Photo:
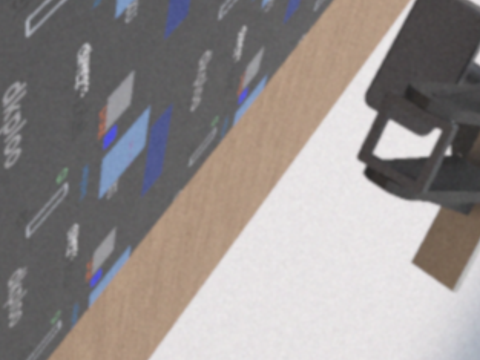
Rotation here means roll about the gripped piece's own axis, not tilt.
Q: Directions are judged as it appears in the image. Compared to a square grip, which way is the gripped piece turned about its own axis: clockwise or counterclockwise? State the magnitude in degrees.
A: Counterclockwise, 2°

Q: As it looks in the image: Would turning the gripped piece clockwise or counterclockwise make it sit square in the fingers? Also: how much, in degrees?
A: Clockwise, 2°
